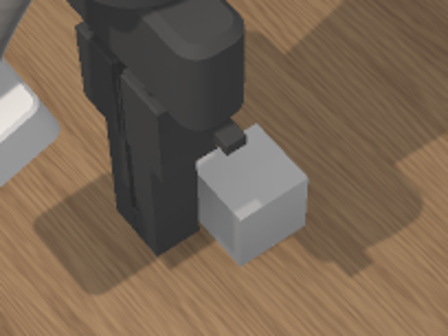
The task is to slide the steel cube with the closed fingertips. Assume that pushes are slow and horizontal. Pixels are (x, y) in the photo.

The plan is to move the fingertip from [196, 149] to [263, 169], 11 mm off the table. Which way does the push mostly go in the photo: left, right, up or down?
right

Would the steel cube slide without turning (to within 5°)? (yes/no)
no
